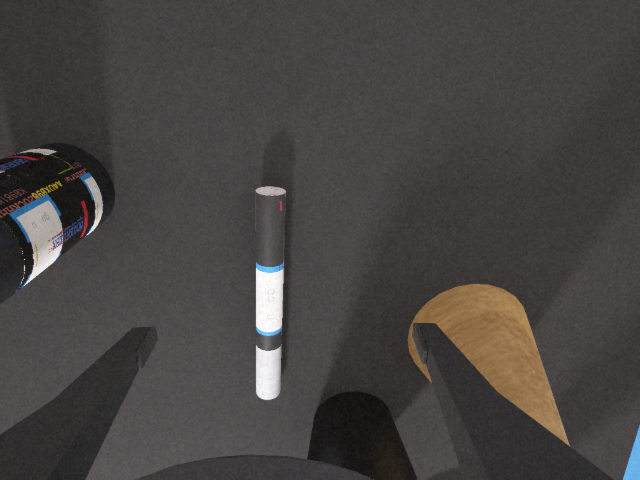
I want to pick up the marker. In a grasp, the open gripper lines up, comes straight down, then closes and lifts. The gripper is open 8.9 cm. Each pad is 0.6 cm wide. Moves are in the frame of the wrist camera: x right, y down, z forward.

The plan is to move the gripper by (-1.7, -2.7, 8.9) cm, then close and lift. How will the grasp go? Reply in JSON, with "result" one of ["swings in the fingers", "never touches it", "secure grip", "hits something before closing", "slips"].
{"result": "secure grip"}
